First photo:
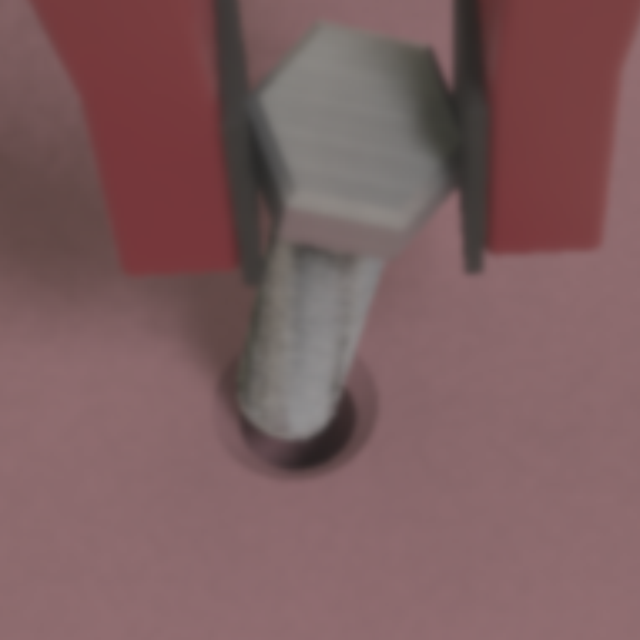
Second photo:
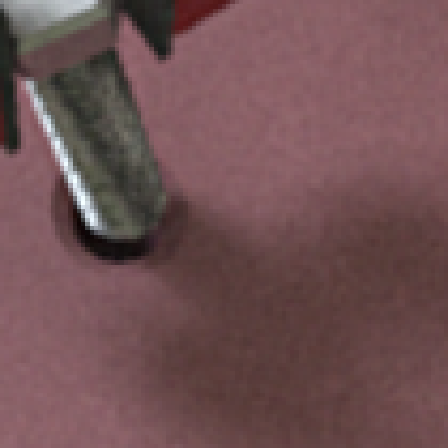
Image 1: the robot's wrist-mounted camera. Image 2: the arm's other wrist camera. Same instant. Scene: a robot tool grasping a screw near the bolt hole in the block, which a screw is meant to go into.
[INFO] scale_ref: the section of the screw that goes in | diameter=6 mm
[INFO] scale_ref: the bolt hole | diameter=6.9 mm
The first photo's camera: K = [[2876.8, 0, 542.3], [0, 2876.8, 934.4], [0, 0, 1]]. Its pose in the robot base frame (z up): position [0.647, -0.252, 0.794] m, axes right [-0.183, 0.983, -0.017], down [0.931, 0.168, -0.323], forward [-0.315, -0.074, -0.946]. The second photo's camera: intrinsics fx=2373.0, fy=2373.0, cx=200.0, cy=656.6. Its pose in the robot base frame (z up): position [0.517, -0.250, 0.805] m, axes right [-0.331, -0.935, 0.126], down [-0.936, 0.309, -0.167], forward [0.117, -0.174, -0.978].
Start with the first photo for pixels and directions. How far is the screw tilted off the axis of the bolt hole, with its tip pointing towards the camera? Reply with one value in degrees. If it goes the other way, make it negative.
-10.8
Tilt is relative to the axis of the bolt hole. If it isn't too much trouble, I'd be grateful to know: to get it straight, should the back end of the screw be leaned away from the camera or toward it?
Away
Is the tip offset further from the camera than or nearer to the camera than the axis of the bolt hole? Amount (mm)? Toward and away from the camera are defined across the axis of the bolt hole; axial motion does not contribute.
0 mm
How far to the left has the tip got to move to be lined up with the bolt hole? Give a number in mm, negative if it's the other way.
0
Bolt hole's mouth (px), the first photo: (295, 406)
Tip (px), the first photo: (287, 391)
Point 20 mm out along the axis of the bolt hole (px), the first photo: (257, 212)
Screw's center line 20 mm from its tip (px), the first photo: (325, 250)
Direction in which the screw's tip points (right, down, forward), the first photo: [-0.18, 0.17, 0.97]
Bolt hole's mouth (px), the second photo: (119, 210)
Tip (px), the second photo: (125, 200)
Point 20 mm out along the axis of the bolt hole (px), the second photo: (149, 97)
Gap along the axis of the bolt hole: 2 mm
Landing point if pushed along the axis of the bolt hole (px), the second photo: (123, 208)
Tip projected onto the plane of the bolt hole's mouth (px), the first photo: (290, 405)
